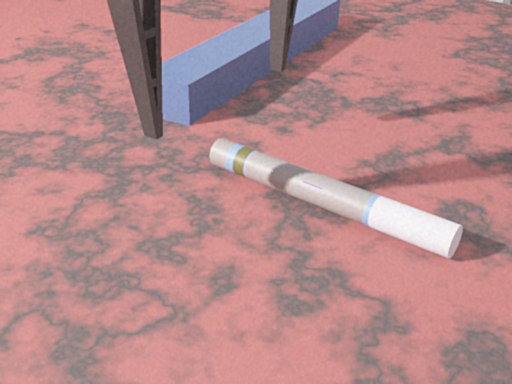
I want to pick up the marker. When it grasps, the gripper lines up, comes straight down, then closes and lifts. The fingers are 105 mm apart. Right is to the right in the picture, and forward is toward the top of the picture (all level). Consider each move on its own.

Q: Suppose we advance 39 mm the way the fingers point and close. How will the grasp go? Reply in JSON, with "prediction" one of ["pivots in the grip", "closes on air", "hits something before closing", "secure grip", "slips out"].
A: {"prediction": "secure grip"}

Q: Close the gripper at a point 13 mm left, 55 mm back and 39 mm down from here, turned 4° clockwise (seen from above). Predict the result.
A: A finger hits the marker on the way in.

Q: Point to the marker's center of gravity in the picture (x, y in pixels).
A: (324, 192)

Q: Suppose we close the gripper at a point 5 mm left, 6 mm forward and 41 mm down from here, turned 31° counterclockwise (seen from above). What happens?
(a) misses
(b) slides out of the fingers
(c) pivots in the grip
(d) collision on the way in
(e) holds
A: b

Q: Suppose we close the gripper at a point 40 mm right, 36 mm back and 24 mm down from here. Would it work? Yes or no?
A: No

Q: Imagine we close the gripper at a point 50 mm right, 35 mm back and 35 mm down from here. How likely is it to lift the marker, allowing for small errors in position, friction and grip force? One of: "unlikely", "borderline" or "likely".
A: borderline

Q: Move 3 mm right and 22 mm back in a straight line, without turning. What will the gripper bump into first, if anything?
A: Nothing

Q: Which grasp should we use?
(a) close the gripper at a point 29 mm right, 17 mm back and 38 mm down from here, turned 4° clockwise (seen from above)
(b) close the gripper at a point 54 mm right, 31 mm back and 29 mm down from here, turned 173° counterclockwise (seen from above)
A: (a)
